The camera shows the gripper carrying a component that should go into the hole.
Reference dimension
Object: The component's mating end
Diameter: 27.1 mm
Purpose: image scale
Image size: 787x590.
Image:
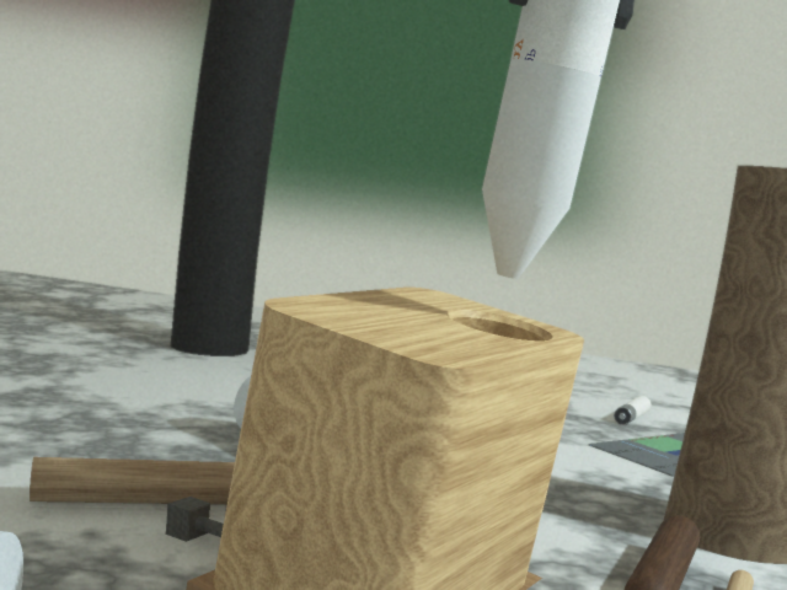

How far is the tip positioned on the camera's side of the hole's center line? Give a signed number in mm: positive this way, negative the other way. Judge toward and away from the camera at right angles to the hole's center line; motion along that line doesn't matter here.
0.8
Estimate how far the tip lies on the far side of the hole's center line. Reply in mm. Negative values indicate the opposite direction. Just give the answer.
-0.8
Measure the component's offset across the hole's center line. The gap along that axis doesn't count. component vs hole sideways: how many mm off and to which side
0.8 mm, left
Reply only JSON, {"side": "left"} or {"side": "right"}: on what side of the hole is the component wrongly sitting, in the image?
{"side": "left"}
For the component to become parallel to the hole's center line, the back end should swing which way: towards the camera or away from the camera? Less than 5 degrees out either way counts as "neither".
neither
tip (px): (507, 275)
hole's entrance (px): (499, 324)
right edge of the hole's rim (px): (546, 335)
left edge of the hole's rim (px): (452, 313)
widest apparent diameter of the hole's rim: 97 px
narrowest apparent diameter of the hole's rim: 18 px
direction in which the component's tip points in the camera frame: [-0.20, 0.96, 0.18]
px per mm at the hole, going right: 3.2
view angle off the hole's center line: 79 degrees
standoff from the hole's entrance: 15.7 mm
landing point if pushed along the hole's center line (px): (496, 324)
